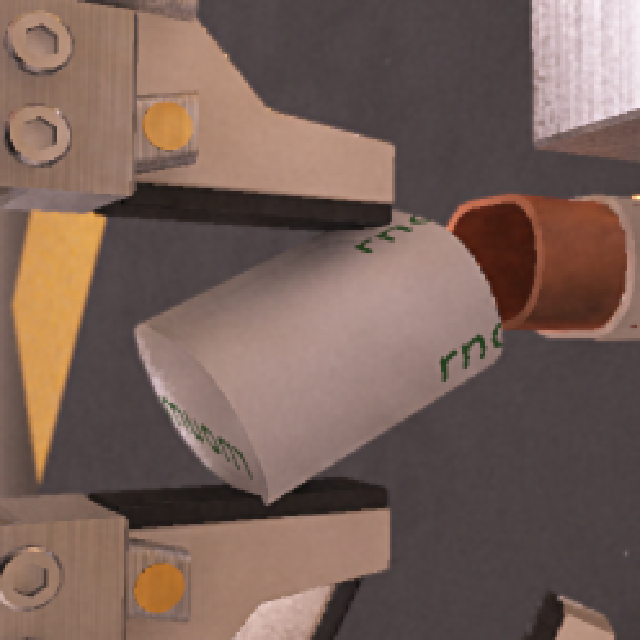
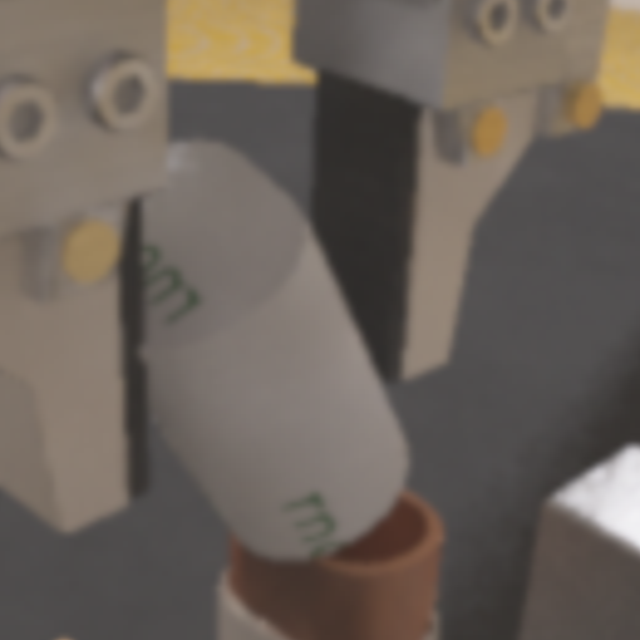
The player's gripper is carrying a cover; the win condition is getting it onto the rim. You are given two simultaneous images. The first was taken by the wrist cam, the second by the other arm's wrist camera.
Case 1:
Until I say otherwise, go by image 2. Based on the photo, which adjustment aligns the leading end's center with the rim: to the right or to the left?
Right
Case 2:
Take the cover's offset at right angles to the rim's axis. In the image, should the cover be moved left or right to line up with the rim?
Right
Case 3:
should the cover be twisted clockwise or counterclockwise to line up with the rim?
counterclockwise
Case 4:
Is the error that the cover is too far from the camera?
Yes
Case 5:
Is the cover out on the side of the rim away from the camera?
Yes
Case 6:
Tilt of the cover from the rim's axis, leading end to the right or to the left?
Right
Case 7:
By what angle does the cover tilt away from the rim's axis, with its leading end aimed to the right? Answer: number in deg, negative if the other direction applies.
+20
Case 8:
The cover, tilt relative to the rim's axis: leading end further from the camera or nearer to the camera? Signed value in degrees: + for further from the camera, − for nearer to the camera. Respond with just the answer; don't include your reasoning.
+21
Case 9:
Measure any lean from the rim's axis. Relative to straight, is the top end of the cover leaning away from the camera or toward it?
It leans 21 degrees toward the camera.
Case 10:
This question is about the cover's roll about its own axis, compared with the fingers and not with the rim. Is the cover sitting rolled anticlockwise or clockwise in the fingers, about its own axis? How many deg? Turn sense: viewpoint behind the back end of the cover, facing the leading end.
16 deg clockwise
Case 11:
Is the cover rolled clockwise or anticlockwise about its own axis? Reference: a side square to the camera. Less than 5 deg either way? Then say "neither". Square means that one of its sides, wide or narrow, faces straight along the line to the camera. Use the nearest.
Anticlockwise
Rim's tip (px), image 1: (488, 263)
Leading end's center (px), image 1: (431, 284)
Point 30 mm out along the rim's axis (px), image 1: (235, 248)
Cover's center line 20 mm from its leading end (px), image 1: (284, 366)
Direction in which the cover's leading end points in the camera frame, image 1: [0.73, -0.46, 0.50]
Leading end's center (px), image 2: (292, 453)
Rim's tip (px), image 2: (334, 507)
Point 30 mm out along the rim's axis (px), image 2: (351, 226)
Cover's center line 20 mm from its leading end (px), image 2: (218, 319)
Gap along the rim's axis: 0.55 cm
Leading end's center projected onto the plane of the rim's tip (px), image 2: (290, 500)
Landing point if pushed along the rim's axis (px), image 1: (472, 286)
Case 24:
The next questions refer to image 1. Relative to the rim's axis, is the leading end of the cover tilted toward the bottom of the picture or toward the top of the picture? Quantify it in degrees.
28 deg up
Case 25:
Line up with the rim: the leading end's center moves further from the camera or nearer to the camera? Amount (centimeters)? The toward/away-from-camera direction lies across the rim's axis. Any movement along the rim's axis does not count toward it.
0.35 cm nearer
